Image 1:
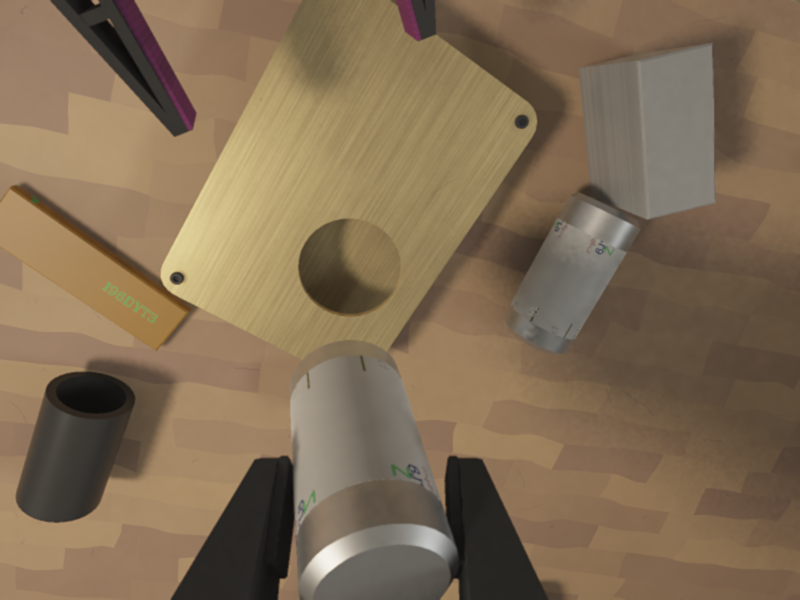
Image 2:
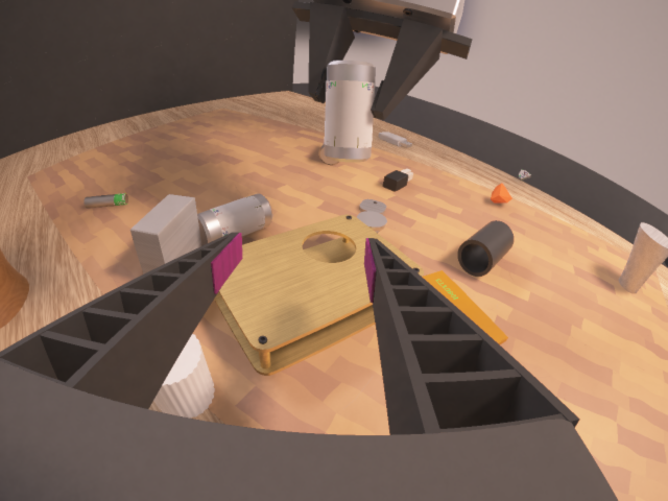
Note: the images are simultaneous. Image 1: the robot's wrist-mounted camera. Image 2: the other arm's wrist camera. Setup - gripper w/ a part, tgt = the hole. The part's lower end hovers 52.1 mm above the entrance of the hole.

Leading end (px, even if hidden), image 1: (345, 380)
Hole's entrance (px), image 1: (350, 269)
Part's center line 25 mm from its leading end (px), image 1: (359, 458)
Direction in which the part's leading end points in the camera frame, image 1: [-0.21, -0.49, 0.85]
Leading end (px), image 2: (347, 158)
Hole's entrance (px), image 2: (329, 245)
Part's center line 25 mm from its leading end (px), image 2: (349, 113)
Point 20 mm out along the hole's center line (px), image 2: (332, 217)
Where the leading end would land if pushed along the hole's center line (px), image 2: (338, 236)
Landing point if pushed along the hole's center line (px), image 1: (347, 302)

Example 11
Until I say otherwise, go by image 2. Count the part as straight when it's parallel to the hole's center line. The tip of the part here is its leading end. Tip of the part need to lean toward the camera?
No

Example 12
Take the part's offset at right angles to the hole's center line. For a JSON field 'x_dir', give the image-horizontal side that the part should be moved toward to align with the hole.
left

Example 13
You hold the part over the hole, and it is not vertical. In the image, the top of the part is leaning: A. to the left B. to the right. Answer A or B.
A

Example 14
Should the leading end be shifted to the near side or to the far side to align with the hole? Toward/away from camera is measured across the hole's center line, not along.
Near side

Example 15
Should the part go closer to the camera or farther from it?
Closer

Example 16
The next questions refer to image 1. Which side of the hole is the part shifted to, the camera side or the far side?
The far side, 11.5 mm.

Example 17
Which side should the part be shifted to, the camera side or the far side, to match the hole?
The camera side, 11.5 mm.
